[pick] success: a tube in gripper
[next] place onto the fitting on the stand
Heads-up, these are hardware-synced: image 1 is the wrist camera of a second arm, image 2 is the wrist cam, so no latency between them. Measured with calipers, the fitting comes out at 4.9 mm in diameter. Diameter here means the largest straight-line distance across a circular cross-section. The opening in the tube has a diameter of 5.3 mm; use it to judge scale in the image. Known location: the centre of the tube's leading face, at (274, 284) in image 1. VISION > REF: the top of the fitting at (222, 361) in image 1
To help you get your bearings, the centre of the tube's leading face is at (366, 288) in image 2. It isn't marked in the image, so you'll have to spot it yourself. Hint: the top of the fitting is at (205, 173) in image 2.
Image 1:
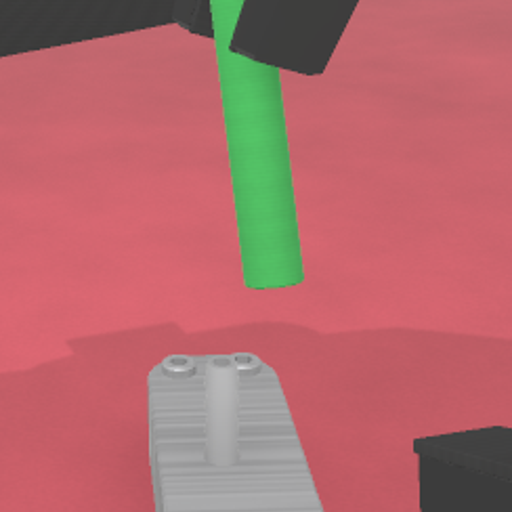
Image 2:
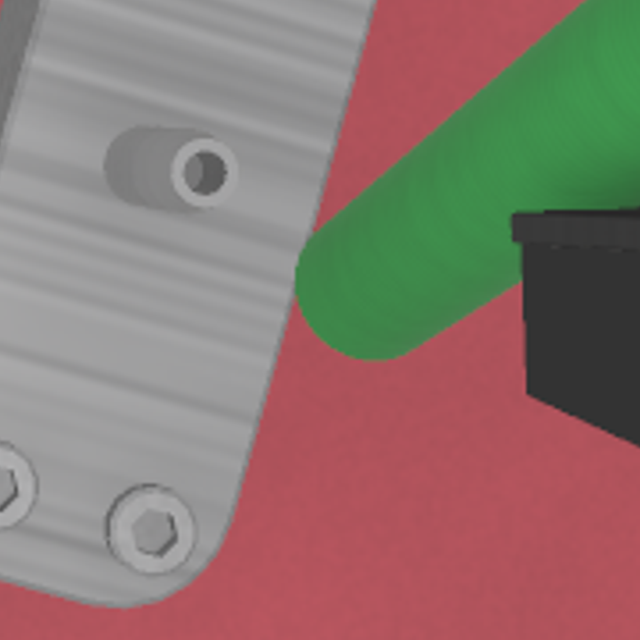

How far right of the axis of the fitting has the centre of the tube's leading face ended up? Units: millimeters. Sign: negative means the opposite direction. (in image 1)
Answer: 7
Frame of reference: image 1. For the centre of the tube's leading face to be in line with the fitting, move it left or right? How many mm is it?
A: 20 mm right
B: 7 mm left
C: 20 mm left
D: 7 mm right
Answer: B
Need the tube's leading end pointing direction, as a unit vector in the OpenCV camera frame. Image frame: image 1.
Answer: [0.12, 0.99, 0.01]
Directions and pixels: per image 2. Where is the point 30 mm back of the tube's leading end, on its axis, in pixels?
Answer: (592, 121)
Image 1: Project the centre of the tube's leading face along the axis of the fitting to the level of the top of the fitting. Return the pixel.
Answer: (273, 374)
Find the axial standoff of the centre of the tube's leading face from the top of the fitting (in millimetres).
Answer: 13 mm
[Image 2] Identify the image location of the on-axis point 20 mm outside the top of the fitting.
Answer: (314, 184)
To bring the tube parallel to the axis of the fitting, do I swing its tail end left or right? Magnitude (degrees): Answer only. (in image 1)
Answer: Right, 7°
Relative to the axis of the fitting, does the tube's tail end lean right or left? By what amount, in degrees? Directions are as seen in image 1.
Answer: Left, 7°
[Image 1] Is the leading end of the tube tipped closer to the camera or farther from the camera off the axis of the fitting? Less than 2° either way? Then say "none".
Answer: Closer
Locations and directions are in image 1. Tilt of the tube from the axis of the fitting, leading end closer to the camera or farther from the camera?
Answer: Closer
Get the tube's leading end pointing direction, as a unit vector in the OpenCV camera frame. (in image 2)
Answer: [-0.08, 0.31, 0.95]
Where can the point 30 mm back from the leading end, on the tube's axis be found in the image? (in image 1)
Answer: (246, 52)
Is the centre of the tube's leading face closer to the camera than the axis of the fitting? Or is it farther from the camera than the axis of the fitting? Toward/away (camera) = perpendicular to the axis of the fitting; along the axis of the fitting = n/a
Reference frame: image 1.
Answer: Closer
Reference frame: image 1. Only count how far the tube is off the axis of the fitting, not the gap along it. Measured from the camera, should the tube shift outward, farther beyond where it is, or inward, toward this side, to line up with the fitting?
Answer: Outward
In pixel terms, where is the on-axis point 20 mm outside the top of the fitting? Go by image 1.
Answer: (222, 222)
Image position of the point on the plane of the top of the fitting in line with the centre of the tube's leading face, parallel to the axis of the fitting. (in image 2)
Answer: (291, 271)
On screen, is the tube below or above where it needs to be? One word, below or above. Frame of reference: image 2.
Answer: below
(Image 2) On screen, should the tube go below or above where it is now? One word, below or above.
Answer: above
